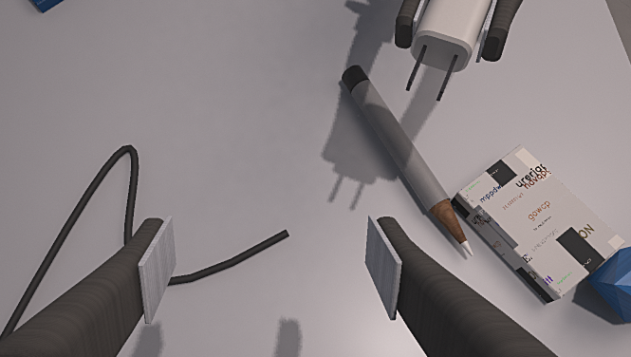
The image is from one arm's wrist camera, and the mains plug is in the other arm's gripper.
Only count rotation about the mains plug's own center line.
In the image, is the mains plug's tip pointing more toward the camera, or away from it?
Toward

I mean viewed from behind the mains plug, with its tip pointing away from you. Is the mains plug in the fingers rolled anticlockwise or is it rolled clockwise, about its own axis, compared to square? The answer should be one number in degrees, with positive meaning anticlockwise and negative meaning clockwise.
8

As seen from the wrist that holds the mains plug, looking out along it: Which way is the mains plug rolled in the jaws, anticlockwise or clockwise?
Anticlockwise
